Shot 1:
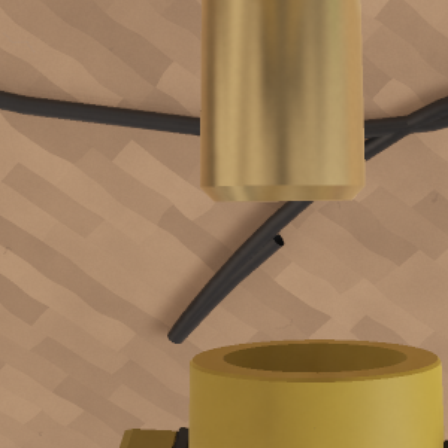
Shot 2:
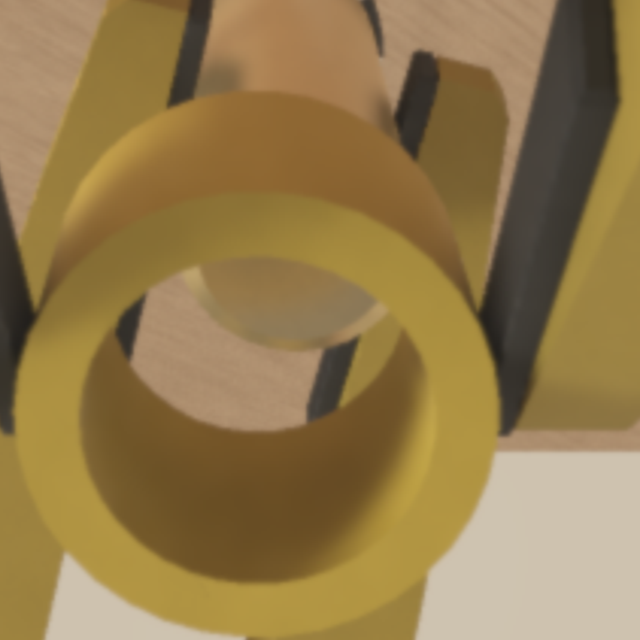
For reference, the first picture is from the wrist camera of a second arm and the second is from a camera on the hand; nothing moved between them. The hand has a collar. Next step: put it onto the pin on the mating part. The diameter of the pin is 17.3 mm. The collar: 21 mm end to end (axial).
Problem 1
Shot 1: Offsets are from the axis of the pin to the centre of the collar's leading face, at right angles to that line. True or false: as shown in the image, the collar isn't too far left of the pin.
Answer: True
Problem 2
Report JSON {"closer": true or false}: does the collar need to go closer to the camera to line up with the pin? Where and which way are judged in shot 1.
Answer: {"closer": true}
